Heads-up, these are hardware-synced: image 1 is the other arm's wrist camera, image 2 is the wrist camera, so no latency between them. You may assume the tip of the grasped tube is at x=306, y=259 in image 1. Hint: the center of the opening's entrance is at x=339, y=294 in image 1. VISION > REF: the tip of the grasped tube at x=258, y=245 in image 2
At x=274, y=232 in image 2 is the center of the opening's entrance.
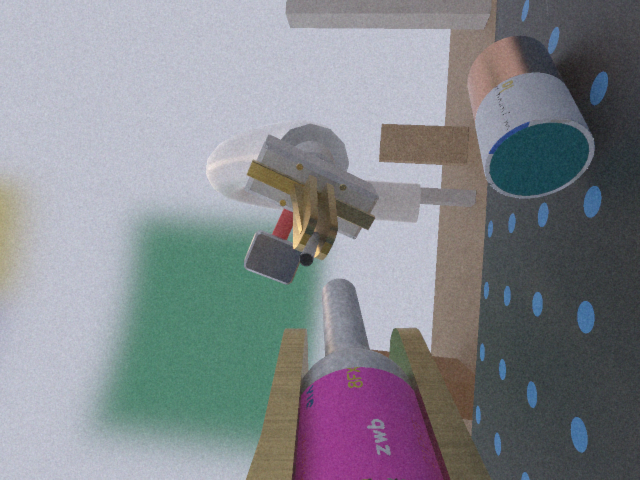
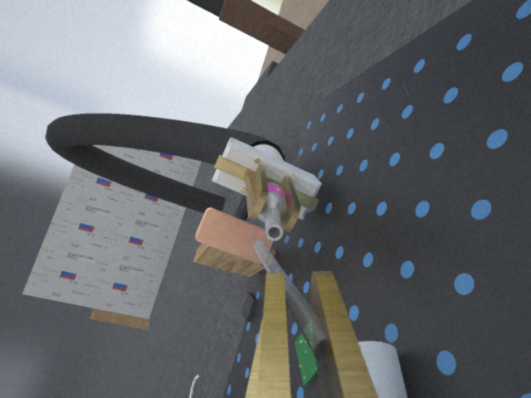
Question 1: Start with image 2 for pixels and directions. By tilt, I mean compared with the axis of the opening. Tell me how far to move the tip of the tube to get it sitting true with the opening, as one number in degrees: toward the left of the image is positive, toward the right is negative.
-9°

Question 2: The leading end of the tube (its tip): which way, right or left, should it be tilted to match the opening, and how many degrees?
Right, 9°

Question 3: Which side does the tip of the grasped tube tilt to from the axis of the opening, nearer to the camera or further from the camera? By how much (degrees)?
11 deg further

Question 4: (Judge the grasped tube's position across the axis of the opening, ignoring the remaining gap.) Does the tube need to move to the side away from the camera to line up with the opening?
Yes

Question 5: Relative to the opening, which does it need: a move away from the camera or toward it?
away

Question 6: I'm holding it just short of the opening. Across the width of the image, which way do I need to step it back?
To the right.
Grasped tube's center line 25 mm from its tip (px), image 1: x=309, y=250
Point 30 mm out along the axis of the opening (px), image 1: x=333, y=255
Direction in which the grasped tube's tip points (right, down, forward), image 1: [-0.01, 0.11, -0.99]
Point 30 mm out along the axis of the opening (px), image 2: x=277, y=256
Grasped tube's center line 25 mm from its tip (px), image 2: x=267, y=259
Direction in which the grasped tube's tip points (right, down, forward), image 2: [-0.18, -0.08, 0.98]
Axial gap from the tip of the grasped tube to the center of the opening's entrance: 27 mm
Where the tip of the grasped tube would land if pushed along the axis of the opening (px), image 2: x=258, y=225
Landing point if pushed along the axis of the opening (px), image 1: x=305, y=295

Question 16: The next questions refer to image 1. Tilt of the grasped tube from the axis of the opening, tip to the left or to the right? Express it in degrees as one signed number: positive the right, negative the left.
-2

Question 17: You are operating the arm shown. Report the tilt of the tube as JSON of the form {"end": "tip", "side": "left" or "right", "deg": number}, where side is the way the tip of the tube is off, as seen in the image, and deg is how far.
{"end": "tip", "side": "left", "deg": 2}
